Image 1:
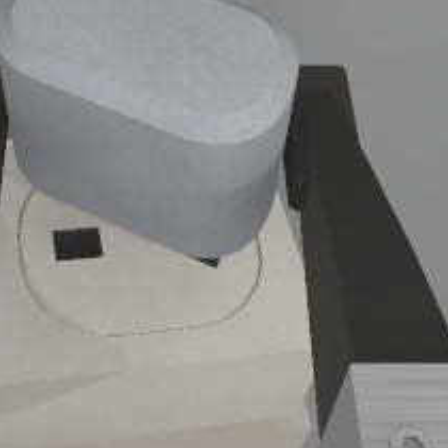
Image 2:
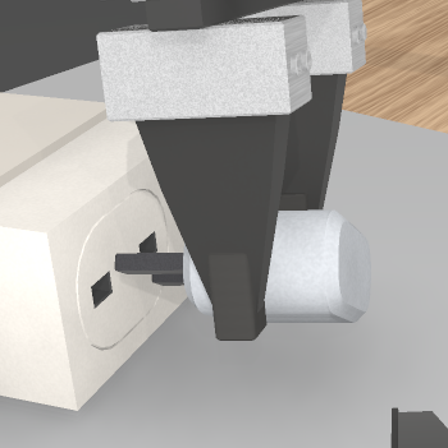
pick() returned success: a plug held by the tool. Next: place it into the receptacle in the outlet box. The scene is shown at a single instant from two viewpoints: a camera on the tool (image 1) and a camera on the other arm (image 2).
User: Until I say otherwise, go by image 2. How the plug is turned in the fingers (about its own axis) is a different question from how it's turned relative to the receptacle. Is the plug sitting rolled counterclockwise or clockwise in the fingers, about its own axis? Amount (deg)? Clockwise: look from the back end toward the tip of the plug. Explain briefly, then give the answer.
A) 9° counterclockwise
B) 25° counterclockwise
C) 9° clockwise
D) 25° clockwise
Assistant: Across its tip, its midline runs from x=138, y=278 to x=139, y=262
Square in the fingers, that would run from x=139, y=278 to x=137, y=262
So it's rolled about 25° clockwise
Answer: D
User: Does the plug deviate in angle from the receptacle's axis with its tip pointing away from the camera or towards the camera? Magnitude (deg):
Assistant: towards, 5°
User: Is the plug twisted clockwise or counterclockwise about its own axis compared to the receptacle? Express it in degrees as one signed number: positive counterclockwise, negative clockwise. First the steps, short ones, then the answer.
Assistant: Across its tip, its midline runs from x=138, y=278 to x=139, y=262
Matched to the receptacle, that would run from x=140, y=277 to x=137, y=262
So it's rolled about 35° clockwise
Answer: -35
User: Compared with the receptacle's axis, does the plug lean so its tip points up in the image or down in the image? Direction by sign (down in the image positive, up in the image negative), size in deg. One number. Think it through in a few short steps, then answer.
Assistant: Tip at x=138, y=270
50 mm back along its center line: x=343, y=268
If it were straight, that would be at x=335, y=299
The difference has a component of 32.6 px up in the image
At about 4.42 px/mm, that's 32.6 / 4.42 = 7.4 mm
Its back end leans asin(7.4 / 50) = 9° that way, so its tip points down in the image
Answer: 9
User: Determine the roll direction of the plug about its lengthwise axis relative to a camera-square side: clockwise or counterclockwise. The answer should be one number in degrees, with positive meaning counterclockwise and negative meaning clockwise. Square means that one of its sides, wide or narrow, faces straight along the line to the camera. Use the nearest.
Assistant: -8
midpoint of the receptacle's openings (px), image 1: x=140, y=238
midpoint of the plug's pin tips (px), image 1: x=143, y=226
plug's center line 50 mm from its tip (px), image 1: x=143, y=43
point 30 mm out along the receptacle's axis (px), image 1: x=167, y=126
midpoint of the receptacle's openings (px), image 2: x=125, y=268
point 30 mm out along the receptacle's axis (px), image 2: x=240, y=285
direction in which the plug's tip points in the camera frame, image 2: [-0.98, 0.01, 0.22]
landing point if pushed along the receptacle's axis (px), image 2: x=125, y=268
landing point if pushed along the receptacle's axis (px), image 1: x=141, y=238
